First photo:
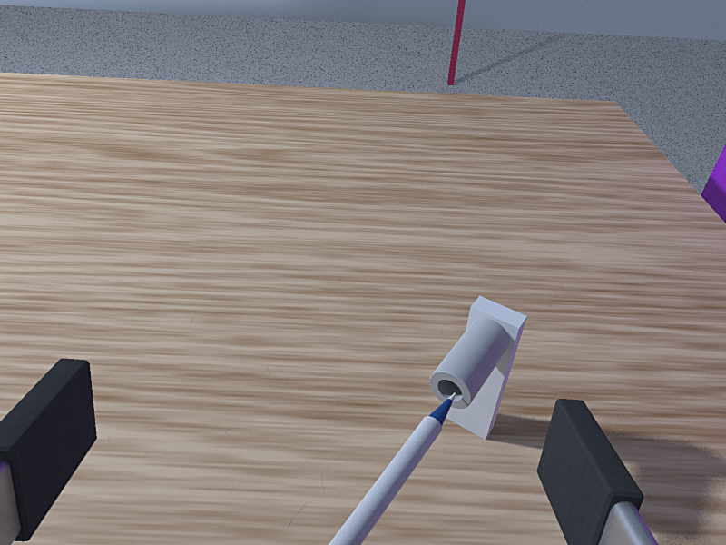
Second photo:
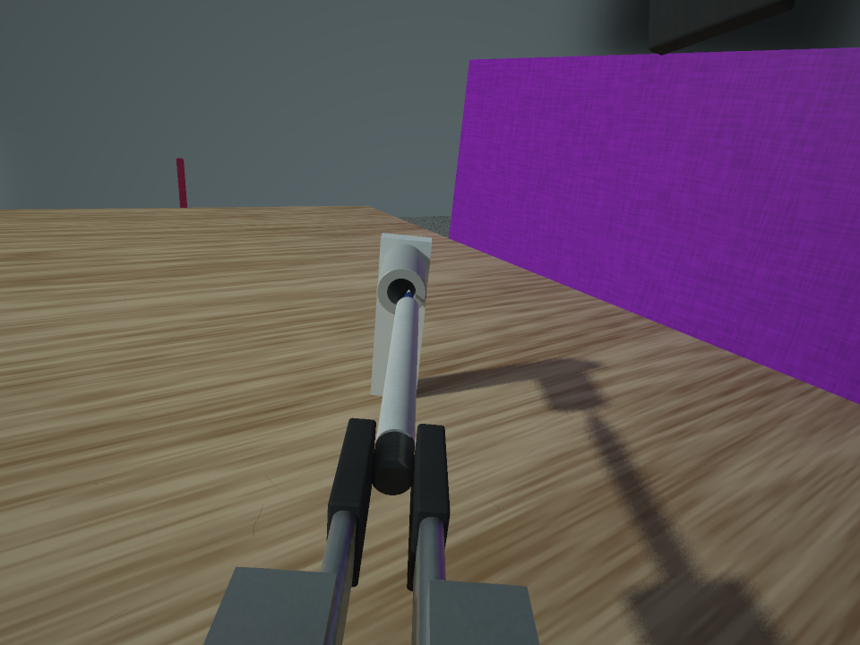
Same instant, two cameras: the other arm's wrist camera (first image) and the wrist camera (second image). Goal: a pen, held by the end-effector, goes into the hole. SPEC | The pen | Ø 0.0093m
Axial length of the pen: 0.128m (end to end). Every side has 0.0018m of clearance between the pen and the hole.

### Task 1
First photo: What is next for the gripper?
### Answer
Shift the pen 3 mm left and 2 mm away from the camera. Then push it straight in.
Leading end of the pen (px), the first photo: [455, 393]
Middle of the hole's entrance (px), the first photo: [449, 390]
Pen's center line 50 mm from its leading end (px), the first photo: [398, 471]
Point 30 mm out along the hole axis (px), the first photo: [418, 434]
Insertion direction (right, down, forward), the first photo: [0.57, -0.49, 0.66]
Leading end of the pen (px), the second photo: [409, 290]
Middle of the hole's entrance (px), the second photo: [401, 292]
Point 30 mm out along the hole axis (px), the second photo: [398, 316]
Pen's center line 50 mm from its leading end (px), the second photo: [405, 335]
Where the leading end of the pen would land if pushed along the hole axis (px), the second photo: [409, 290]
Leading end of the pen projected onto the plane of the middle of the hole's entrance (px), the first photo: [456, 391]
